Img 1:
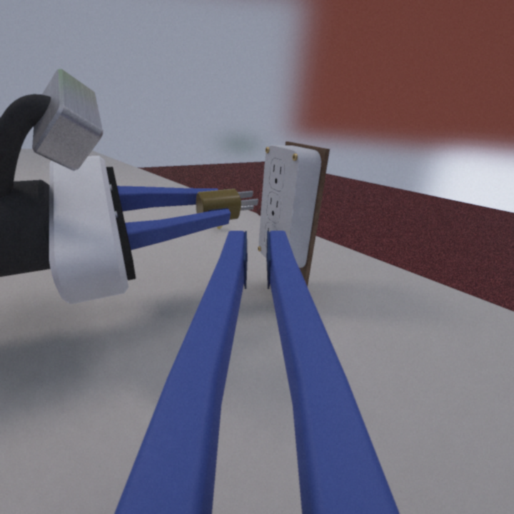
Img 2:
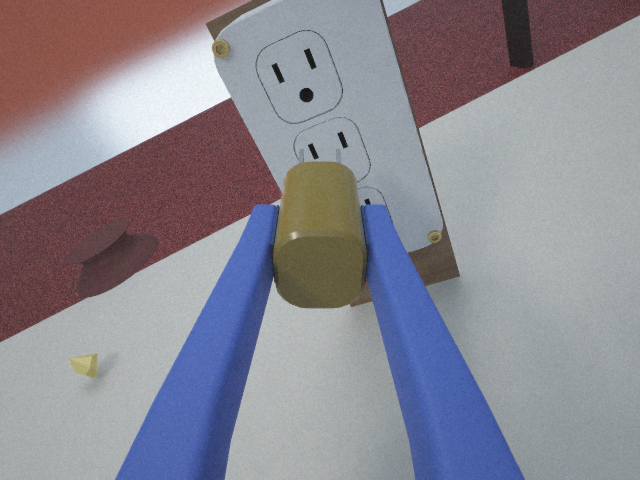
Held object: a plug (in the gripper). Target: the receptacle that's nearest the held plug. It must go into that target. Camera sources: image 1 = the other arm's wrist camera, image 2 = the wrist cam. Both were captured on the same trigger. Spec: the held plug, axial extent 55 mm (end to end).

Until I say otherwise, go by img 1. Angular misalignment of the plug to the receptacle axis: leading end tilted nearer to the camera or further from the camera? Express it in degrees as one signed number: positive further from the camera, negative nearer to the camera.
-1

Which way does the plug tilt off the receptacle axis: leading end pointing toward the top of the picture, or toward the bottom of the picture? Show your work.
Leading end at (254, 202)
50 mm back along its center line: (204, 207)
If it were straight, that would be at (204, 204)
The difference has a component of 2.6 px toward the bottom of the picture
At about 1.11 px/mm, that's 2.6 / 1.11 = 2.3 mm
Its tail end leans asin(2.3 / 50) = 3° that way, so its leading end points toward the top of the picture
So: up

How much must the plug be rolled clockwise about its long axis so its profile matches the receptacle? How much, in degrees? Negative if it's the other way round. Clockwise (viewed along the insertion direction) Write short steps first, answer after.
Across its leading end, its midline runs from (252, 208) to (255, 195)
Matched to the receptacle, that would run from (253, 210) to (254, 193)
So it's rolled about 23° clockwise
So: -23

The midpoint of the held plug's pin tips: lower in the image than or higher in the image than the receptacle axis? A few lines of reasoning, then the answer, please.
Leading end at (254, 202), receptacle at (273, 207)
Gap along the axis ≈ 20.9 mm
Pushed straight in, it lands at (272, 201)
Its miss has a component of 6.6 px toward the top of the picture
Scale that way ≈ 1.0 px/mm
Offset = 6.6 / 1.0 = 6.6 mm
So: higher
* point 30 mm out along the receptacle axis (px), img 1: (246, 209)
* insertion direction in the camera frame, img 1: [0.89, -0.13, 0.43]
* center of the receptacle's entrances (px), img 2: (332, 156)
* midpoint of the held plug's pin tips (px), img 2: (319, 169)
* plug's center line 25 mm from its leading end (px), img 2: (319, 208)
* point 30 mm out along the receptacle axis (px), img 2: (333, 192)
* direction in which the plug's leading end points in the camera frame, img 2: [0.00, -0.62, 0.78]
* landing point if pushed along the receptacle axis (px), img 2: (320, 146)

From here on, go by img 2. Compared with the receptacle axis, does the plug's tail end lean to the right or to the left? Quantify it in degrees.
1 deg right
